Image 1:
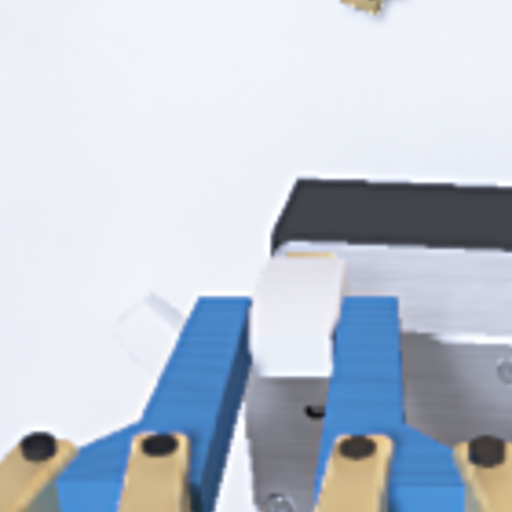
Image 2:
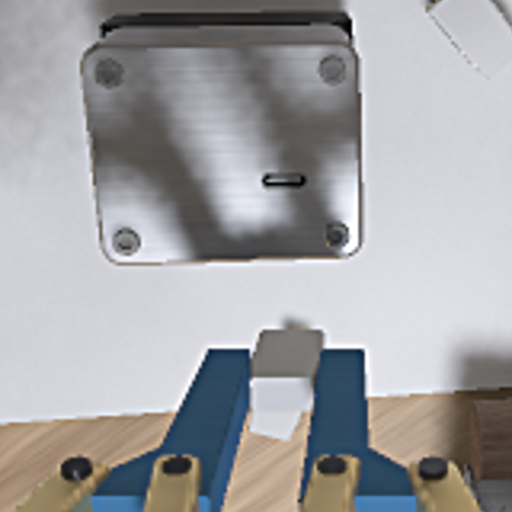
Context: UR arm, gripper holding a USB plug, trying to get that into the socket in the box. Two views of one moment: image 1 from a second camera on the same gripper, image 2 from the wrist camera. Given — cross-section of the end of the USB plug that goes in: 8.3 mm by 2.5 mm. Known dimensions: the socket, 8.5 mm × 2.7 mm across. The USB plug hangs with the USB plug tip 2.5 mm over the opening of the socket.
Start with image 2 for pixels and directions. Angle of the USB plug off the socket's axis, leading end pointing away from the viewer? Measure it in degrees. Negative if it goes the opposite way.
0

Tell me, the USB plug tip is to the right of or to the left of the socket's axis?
right

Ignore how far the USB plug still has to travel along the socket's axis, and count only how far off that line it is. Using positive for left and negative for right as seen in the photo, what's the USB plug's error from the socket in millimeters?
-2 mm

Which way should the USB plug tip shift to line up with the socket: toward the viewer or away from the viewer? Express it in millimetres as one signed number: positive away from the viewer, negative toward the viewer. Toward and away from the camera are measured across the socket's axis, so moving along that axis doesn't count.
-32

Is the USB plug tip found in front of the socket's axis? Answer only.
no

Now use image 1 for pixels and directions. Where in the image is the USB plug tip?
(310, 257)

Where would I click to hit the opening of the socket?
(329, 412)

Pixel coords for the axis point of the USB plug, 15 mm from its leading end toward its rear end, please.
(301, 305)

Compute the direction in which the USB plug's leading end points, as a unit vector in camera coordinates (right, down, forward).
[0.00, -0.49, 0.87]

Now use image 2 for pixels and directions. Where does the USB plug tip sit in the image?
(296, 333)

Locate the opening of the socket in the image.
(283, 180)

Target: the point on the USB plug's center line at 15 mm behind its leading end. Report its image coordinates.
(289, 362)

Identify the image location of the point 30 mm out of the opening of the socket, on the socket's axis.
(283, 221)

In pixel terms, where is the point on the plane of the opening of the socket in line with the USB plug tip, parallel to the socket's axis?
(295, 329)

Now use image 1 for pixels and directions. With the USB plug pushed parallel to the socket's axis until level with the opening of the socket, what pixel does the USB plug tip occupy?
(313, 250)
